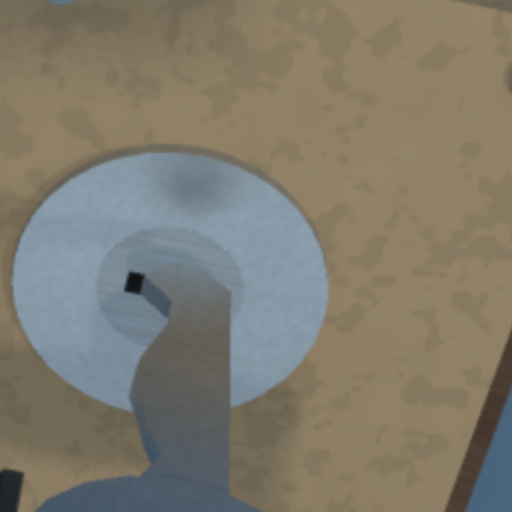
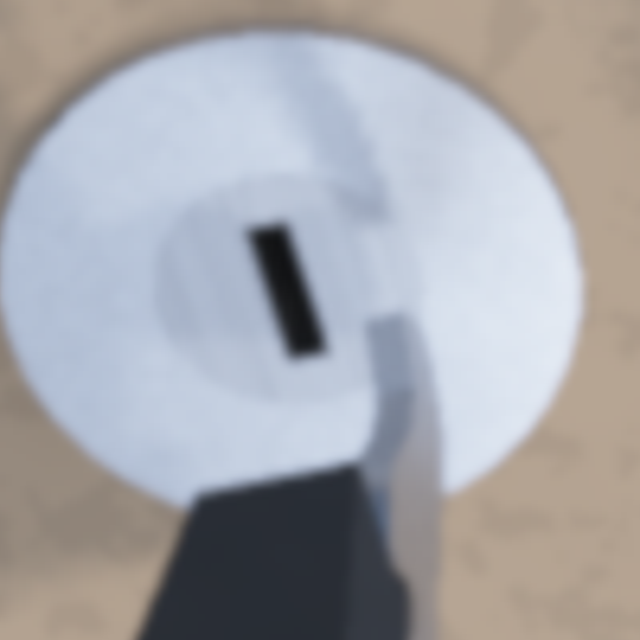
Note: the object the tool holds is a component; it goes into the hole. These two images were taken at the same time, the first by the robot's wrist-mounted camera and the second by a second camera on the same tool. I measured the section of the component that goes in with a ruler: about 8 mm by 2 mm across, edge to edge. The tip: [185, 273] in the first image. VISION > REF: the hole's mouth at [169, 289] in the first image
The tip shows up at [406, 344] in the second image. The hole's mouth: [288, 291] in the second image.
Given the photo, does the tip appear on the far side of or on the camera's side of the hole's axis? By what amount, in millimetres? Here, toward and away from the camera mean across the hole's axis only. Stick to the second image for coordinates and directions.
Camera's side, 1.9 mm

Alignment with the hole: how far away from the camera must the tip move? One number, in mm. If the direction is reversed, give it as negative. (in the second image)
1.9
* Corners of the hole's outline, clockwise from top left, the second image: [242, 227], [288, 218], [332, 353], [288, 362]
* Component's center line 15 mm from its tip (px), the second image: [394, 529]
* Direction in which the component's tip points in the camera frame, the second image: [0.04, -0.46, 0.89]

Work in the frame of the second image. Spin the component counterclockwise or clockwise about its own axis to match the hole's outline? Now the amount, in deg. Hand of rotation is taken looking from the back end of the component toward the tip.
Clockwise, 1 deg

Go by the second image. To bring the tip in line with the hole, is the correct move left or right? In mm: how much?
Left, 6.2 mm

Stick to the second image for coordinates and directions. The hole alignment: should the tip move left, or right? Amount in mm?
Left, 6.2 mm
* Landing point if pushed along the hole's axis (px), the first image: [187, 233]
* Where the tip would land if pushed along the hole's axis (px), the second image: [412, 272]
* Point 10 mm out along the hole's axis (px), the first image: [164, 353]
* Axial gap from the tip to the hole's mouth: 6.6 mm

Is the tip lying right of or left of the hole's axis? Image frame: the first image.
Right

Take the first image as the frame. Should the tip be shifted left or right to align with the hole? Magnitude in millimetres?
Left, 1.3 mm

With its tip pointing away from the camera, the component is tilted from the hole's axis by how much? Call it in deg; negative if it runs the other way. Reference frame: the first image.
0

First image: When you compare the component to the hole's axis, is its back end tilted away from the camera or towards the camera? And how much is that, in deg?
0 deg
